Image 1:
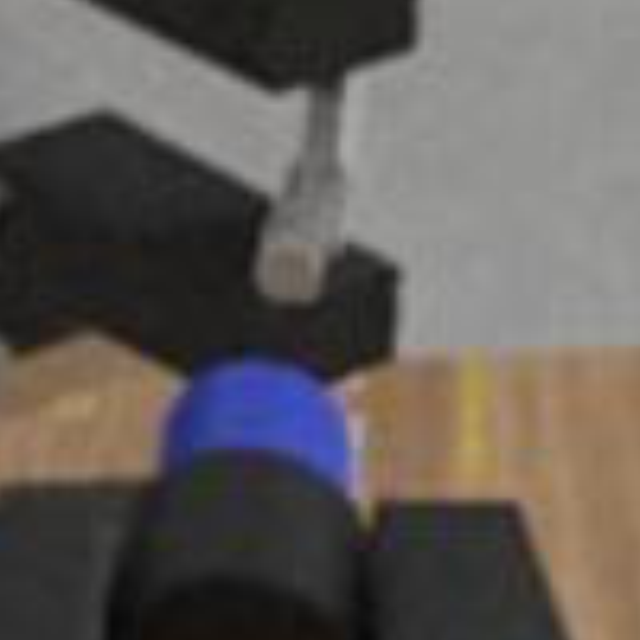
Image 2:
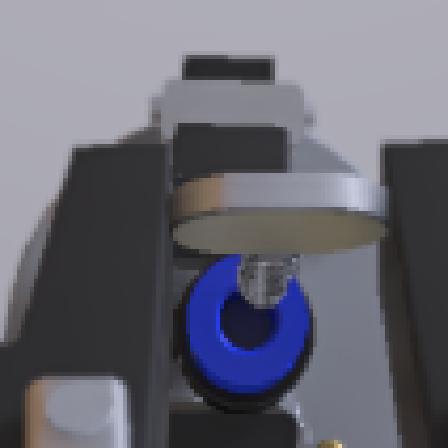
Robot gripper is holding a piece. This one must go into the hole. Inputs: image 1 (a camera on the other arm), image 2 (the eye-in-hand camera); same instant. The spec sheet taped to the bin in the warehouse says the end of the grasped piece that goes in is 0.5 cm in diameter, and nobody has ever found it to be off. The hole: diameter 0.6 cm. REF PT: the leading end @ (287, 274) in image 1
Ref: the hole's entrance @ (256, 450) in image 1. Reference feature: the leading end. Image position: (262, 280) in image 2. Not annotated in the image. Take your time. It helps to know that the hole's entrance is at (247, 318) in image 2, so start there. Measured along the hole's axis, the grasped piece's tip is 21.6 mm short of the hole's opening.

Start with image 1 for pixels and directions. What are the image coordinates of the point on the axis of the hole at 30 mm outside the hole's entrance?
(277, 227)

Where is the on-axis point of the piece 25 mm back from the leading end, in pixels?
(338, 118)

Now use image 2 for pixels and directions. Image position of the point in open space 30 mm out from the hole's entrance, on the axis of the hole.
(257, 282)

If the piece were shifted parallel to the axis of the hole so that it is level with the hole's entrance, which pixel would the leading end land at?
(254, 306)

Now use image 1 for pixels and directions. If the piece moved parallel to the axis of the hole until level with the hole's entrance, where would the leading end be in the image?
(273, 441)

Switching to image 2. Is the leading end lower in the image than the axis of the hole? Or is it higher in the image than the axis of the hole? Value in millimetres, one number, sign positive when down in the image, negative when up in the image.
-1.1

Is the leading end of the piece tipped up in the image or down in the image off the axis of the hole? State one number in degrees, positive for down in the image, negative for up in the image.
7

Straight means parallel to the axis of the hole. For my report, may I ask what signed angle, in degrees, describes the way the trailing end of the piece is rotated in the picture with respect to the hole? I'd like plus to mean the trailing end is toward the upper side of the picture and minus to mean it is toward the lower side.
+7°

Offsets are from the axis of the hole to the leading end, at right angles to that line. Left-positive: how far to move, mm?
0.7 mm

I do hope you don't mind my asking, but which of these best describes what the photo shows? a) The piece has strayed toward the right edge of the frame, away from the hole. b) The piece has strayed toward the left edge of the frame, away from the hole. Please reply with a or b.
a

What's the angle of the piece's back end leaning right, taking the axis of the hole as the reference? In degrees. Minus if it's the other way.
2

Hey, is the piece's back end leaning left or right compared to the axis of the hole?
right

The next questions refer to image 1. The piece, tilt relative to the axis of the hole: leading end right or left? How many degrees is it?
left, 7°

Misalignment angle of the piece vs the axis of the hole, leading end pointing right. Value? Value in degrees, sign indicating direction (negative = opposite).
-7
